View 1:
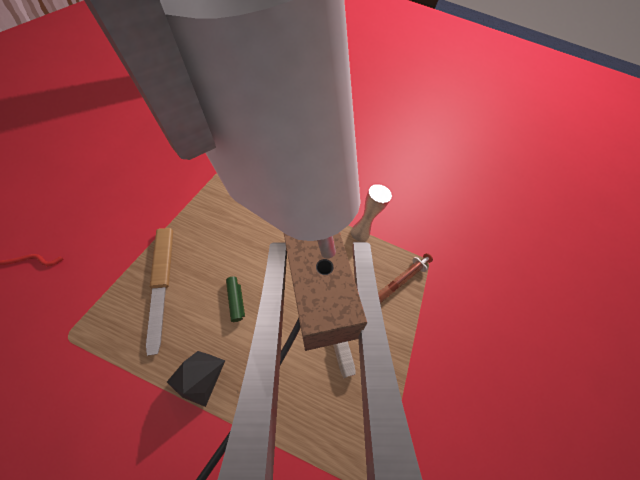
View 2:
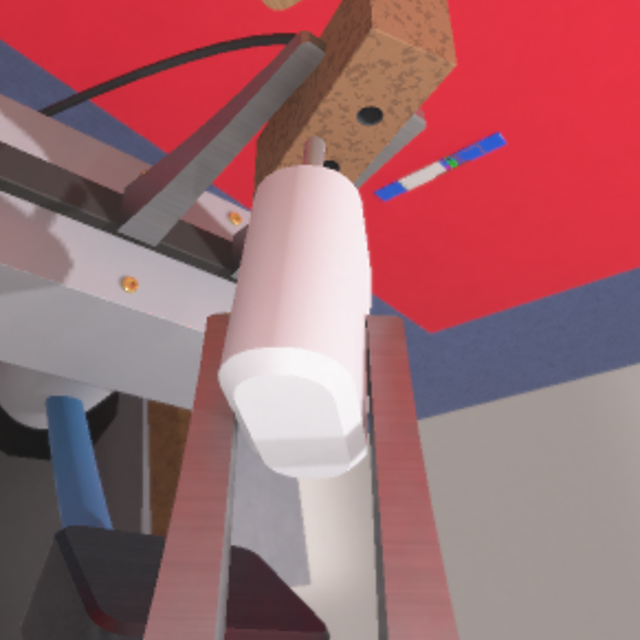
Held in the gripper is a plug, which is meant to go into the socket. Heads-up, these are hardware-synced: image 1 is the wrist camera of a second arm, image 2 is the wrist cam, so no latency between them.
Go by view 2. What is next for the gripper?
Swing the plug's back end 4° right and 11° farther from the camera, pivoting on its tip. Turn it 36° clockwise, as seen from its back end. Move the plug 6.0 mm right. Then guide it straight in.
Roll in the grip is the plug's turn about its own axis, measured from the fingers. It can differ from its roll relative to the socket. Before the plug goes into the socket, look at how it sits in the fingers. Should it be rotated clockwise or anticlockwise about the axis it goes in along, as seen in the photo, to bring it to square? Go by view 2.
It should be rotated clockwise.
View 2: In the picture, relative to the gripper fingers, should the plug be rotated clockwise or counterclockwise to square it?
It should be rotated clockwise.
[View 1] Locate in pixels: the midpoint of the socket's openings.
(318, 242)
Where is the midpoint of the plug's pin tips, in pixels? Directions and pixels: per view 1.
(305, 238)
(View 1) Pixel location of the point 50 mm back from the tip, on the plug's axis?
(244, 60)
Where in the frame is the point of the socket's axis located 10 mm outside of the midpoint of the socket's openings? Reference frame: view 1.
(318, 226)
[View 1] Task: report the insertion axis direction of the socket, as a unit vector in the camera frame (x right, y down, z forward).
[-0.01, 0.52, 0.85]
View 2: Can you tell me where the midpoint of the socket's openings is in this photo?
(347, 143)
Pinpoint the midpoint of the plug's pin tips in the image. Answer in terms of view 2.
(321, 179)
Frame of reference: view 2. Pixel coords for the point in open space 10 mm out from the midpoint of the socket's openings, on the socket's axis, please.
(348, 177)
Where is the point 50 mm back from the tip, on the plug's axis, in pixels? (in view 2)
(302, 367)
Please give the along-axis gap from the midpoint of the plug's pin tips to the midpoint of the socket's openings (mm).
9.7 mm
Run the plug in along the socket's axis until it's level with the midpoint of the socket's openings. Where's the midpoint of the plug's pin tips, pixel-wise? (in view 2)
(321, 146)
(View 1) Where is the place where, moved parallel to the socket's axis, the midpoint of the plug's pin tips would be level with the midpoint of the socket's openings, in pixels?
(306, 253)
